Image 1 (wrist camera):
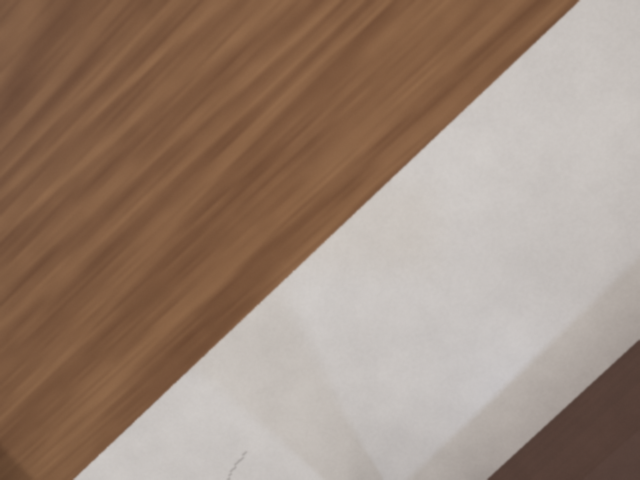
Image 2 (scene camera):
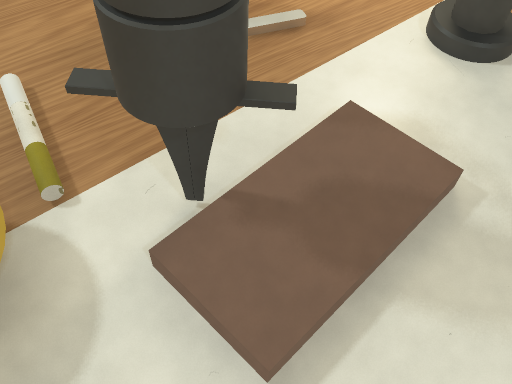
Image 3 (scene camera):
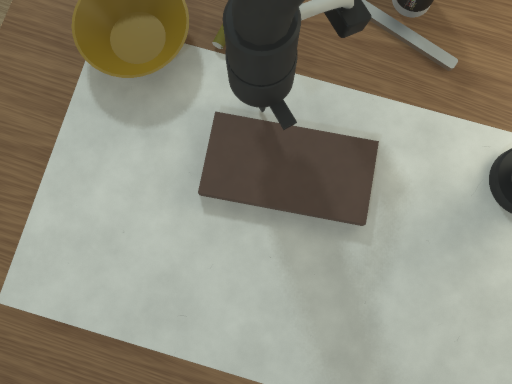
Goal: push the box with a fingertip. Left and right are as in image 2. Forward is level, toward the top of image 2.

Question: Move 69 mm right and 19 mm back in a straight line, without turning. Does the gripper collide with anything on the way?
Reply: Yes.
